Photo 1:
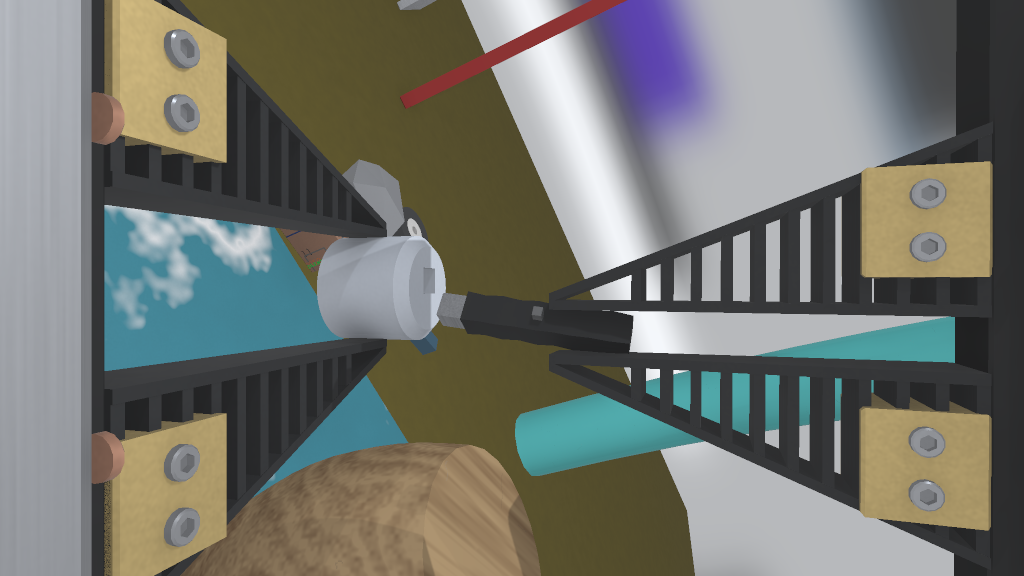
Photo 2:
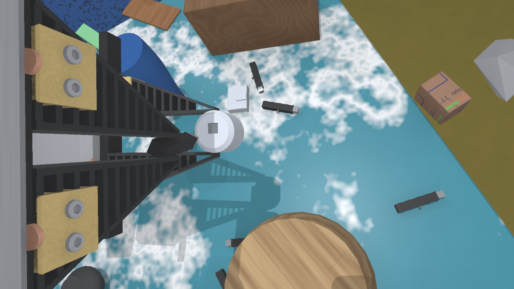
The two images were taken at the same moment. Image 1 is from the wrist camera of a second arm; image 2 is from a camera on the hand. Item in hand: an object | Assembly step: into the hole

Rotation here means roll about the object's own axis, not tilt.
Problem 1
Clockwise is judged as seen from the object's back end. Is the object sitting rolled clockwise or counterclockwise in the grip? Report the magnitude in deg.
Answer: Clockwise, 29°
